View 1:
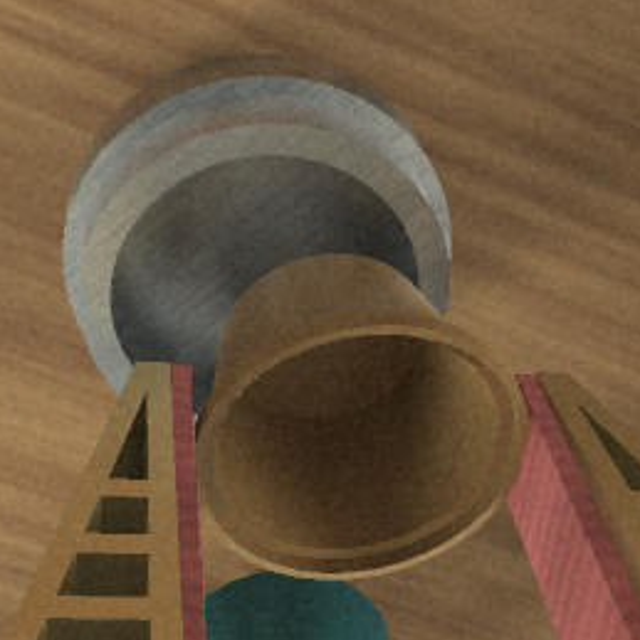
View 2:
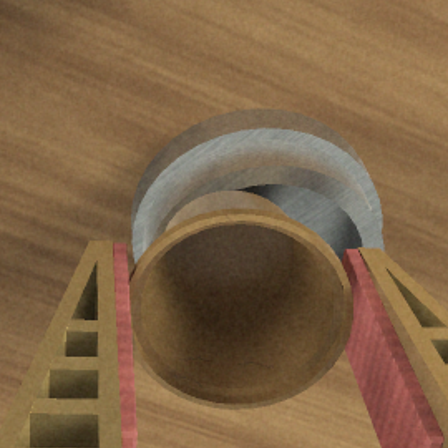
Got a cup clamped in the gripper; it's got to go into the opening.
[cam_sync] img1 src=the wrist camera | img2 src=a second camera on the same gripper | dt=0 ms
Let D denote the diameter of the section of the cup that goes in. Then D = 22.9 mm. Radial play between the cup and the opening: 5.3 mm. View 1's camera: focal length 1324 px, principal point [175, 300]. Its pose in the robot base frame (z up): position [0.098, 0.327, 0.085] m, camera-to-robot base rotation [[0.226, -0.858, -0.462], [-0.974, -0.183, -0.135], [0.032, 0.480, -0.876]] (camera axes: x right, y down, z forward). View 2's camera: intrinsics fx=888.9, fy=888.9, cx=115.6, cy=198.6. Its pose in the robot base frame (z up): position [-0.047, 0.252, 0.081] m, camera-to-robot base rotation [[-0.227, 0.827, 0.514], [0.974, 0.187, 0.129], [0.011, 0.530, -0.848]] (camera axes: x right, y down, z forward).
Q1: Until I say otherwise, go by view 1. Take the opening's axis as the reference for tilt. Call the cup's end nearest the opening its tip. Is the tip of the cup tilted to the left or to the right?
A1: The tip is tilted to the left.
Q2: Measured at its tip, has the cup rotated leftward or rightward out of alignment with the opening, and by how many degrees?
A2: Leftward, 2°
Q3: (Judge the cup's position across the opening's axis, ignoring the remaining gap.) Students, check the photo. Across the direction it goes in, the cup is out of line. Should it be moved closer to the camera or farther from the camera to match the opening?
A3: Closer
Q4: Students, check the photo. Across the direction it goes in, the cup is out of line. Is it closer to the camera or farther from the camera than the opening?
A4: Farther
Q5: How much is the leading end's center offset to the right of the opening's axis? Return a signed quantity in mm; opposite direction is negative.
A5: 5.3
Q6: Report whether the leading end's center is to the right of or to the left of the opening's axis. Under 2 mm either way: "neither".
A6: right
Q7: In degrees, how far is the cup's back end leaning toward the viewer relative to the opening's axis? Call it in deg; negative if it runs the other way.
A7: -8
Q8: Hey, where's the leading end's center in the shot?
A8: [323, 340]
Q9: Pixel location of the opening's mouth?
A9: [264, 298]
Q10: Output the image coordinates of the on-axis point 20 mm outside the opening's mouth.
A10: [283, 398]
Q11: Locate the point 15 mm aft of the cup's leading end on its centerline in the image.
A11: [351, 431]
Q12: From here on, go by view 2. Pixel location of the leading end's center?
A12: [229, 253]
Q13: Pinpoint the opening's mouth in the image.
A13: [264, 268]
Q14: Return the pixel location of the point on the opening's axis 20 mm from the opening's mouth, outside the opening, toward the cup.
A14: [284, 347]
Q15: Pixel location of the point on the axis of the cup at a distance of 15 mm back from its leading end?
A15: [235, 300]
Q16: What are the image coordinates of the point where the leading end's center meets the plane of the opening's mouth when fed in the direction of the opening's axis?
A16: [228, 247]
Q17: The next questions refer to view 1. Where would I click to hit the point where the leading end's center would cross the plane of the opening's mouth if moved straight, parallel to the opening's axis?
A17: [321, 332]
